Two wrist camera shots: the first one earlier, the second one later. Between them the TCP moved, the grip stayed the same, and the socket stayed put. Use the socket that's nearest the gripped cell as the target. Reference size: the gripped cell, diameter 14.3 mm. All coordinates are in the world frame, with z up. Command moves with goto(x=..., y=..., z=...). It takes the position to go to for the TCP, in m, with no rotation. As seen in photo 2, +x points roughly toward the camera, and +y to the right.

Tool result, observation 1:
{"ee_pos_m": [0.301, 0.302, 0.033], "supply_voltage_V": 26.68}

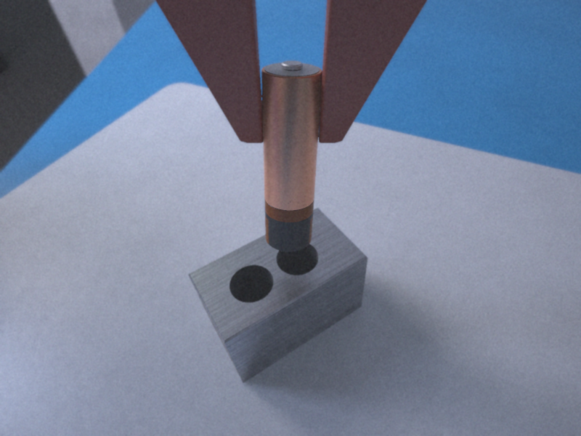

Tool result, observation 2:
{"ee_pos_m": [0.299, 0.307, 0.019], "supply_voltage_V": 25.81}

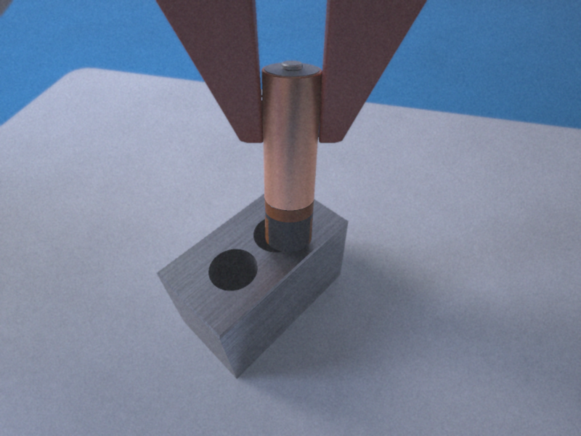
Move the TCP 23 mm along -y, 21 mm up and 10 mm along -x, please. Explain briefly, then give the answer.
Now at [0.299, 0.307, 0.019]
Move by [-0.010, -0.023, 0.021]
x: 0.299 - 0.010 = 0.289
y: 0.307 - 0.023 = 0.284
z: 0.019 + 0.021 = 0.040
Answer: goto(x=0.289, y=0.284, z=0.040)
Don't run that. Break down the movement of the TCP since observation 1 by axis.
[-0.002, 0.005, -0.014]
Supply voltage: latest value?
25.81 V
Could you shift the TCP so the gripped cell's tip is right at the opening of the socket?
goto(x=0.296, y=0.303, z=0.017)
